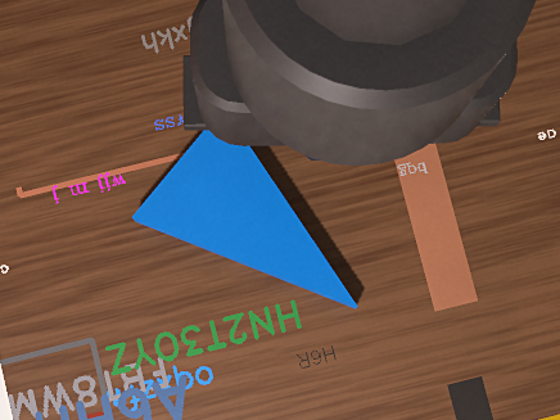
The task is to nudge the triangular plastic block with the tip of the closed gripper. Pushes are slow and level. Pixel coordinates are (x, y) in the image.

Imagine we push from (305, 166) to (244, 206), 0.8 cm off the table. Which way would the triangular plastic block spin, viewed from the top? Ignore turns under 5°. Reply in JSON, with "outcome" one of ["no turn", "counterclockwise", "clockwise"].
{"outcome": "no turn"}
